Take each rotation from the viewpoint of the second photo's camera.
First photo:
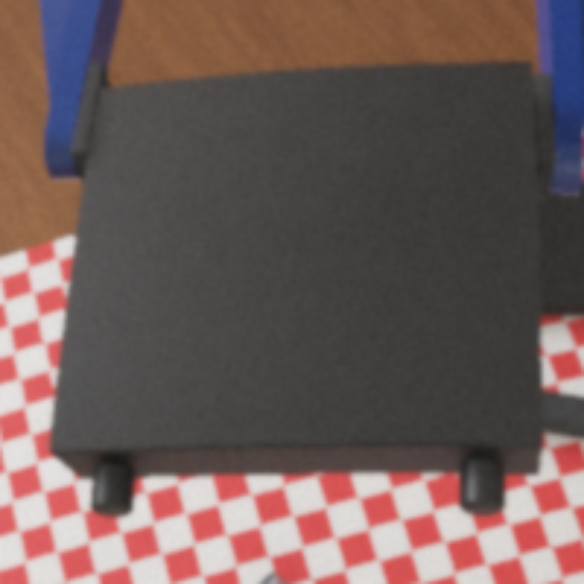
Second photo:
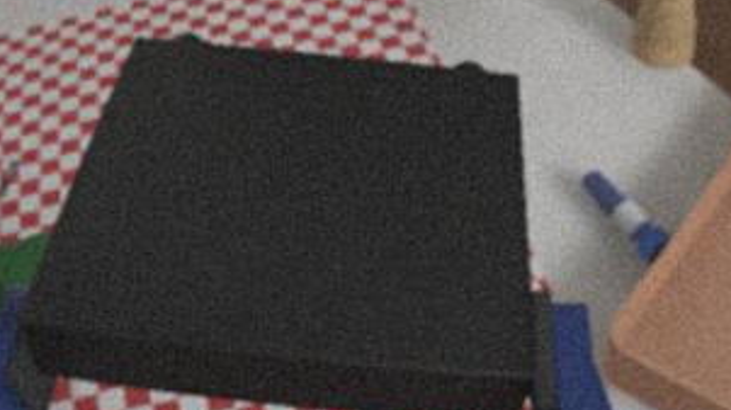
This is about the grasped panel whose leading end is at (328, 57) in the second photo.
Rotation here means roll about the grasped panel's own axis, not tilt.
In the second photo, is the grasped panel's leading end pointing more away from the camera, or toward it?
away
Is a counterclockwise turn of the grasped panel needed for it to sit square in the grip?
yes
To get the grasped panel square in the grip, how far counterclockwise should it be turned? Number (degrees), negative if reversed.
+7
